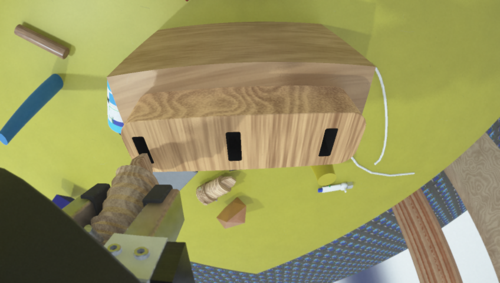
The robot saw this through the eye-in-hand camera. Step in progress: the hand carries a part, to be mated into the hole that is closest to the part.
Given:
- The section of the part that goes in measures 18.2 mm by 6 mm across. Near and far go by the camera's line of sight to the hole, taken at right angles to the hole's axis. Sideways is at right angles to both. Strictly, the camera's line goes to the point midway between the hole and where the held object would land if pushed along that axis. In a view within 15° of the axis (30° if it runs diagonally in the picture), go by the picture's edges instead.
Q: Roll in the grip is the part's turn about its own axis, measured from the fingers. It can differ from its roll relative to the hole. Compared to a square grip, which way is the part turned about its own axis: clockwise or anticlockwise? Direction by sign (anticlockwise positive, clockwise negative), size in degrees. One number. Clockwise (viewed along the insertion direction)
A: 0
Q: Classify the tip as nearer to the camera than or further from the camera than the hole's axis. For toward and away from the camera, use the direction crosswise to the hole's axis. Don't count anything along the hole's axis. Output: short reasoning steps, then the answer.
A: Tip at [147, 160], hole at [143, 150]
Gap along the axis ≈ 0.6 mm
Pushed straight in, it lands at [147, 159]
Its miss has a component of 6.1 px further from the camera
Scale that way ≈ 1.24 px/mm
Offset = 6.1 / 1.24 = 4.9 mm
Final answer: Further
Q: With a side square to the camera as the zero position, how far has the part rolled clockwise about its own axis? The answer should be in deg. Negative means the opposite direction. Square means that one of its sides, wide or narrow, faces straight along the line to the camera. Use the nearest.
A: -33
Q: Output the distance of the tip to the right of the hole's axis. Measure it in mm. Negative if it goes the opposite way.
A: 3.7
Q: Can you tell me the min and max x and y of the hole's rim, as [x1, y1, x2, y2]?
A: [131, 136, 154, 163]
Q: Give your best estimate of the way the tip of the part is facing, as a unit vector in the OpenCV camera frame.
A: [-0.05, -0.65, 0.76]
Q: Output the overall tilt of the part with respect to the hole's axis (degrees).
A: 1
